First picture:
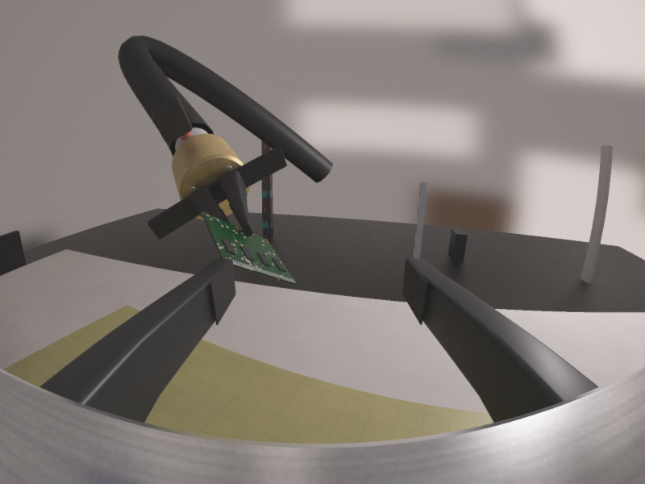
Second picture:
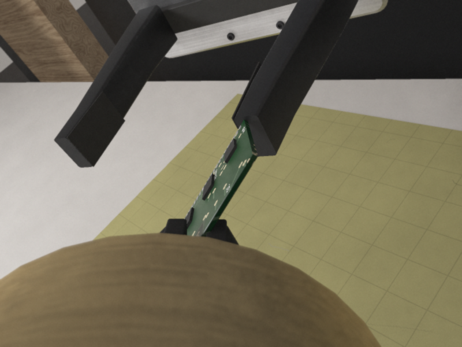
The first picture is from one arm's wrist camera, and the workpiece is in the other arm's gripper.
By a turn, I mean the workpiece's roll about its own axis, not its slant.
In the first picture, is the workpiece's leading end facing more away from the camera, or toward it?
Toward
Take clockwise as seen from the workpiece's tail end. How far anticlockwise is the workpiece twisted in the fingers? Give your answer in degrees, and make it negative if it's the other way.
-29.6
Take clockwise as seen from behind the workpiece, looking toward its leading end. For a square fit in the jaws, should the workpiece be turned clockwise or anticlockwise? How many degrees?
29.6° anticlockwise
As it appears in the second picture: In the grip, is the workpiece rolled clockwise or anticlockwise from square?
Clockwise
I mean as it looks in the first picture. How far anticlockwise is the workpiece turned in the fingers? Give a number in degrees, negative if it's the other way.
29.6
